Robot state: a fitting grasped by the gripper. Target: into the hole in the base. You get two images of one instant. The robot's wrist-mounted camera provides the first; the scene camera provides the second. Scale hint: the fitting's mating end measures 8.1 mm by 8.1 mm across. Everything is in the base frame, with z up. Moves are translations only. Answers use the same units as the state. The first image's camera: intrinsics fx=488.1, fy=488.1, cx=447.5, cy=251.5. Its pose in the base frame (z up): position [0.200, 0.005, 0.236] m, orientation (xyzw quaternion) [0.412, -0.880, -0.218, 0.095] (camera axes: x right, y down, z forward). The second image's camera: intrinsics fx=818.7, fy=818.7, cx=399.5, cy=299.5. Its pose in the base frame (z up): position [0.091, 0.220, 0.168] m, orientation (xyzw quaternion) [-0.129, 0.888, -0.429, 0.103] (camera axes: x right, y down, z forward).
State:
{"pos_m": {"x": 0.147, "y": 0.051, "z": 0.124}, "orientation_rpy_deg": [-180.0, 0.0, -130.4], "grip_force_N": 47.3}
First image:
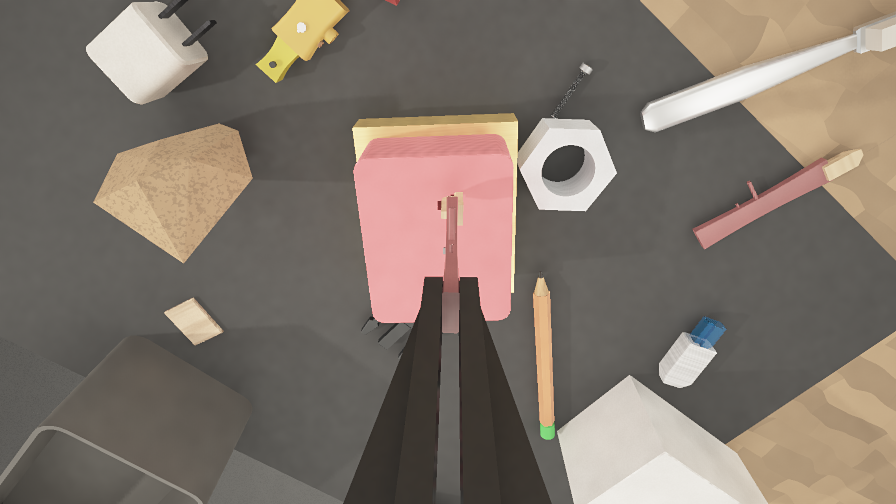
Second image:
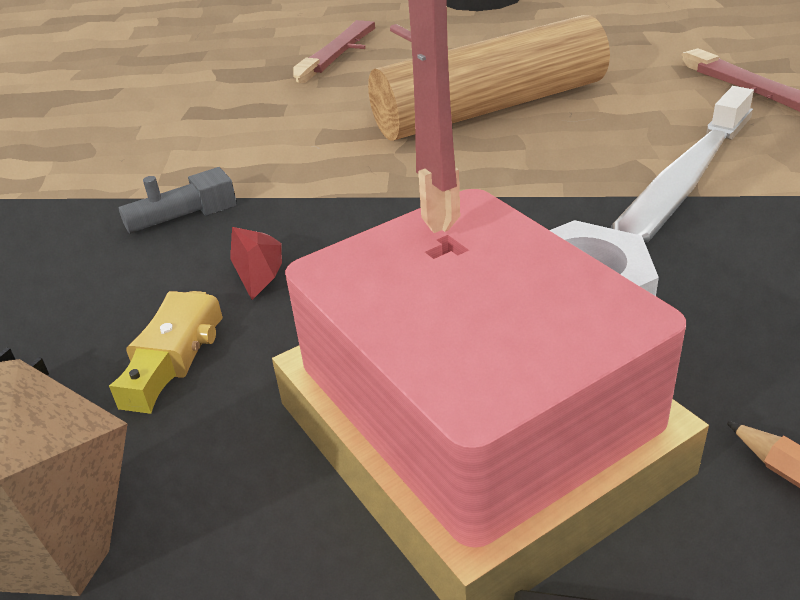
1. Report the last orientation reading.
[-180.0, 0.0, -130.4]
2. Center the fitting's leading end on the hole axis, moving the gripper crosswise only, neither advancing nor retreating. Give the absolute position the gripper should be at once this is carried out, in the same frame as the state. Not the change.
{"x": 0.145, "y": 0.055, "z": 0.124}
